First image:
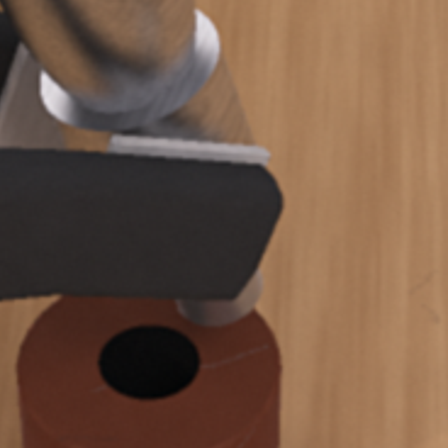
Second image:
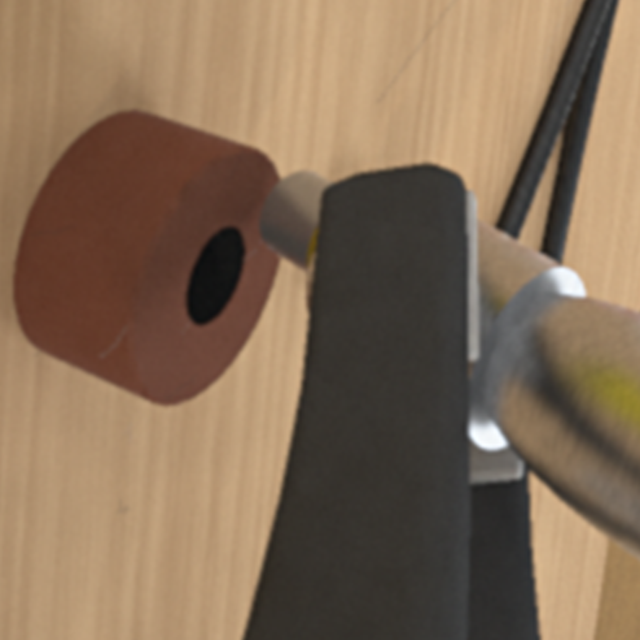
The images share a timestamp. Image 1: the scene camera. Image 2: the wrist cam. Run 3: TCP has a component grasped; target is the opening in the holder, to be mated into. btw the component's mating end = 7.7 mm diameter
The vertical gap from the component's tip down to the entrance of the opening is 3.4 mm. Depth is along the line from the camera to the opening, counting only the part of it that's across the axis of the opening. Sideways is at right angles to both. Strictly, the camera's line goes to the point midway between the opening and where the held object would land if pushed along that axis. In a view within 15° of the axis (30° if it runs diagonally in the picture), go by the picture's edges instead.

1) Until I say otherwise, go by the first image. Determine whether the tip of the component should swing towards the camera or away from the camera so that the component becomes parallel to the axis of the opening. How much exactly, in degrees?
towards, 1°
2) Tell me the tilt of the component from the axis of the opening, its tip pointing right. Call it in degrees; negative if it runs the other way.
15
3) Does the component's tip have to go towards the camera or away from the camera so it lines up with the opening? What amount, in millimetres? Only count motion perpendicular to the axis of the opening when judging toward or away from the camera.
towards, 4.7 mm
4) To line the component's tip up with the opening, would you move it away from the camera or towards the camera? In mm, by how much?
towards, 4.7 mm
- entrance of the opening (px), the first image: (149, 361)
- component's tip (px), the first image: (220, 293)
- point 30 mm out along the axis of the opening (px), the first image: (141, 95)
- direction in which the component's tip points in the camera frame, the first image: [0.23, 0.63, 0.74]
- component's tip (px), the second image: (290, 209)
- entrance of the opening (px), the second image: (216, 275)
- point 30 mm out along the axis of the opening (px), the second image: (532, 399)
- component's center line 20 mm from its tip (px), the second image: (457, 313)
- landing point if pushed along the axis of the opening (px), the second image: (259, 198)
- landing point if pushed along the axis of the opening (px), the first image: (220, 320)
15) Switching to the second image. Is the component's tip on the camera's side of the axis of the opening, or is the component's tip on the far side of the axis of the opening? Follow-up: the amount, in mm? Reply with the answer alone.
far side, 2.4 mm
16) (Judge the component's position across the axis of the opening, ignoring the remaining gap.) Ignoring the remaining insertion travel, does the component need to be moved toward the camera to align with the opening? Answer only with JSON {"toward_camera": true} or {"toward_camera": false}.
{"toward_camera": true}
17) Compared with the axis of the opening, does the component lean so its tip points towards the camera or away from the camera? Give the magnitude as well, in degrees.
away, 12°
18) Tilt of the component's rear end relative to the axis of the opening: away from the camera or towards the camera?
towards
